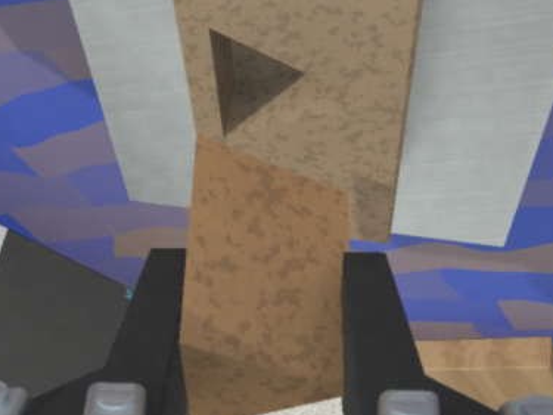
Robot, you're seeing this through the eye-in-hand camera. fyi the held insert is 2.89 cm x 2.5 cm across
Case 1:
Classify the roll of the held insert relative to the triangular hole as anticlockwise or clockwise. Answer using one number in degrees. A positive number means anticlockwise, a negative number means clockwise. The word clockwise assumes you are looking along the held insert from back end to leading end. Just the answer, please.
-2

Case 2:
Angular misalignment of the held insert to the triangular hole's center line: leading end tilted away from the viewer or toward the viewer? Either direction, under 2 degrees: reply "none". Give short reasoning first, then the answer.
If it were straight, the held insert would be seen about 59° from end-on
It's seen about 52° from end-on
Its back end leans 59 - 52 = 7° toward the viewer, so its leading end points away from the viewer
=> away

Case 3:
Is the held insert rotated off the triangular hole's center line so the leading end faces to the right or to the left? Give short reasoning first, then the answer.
Leading end at [249, 191]
30 mm back along its center line: [243, 346]
If it were straight, that would be at [216, 352]
The difference has a component of 25.2 px to the right
At about 6.46 px/mm, that's 25.2 / 6.46 = 3.9 mm
Its back end leans asin(3.9 / 30) = 7° that way, so its leading end points to the left
=> left

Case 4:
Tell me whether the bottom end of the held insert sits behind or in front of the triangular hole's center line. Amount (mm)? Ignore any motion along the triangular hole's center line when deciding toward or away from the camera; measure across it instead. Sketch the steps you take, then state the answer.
Leading end at [249, 191], triangular hole at [266, 92]
Gap along the axis ≈ 17.5 mm
Pushed straight in, it lands at [266, 109]
Its miss has a component of 16.9 px away from the viewer
Scale that way ≈ 3.36 px/mm
Offset = 16.9 / 3.36 = 5.0 mm
=> behind, 5.0 mm
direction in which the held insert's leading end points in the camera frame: [0.04, -0.81, 0.59]
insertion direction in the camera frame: [0.18, -0.85, 0.49]
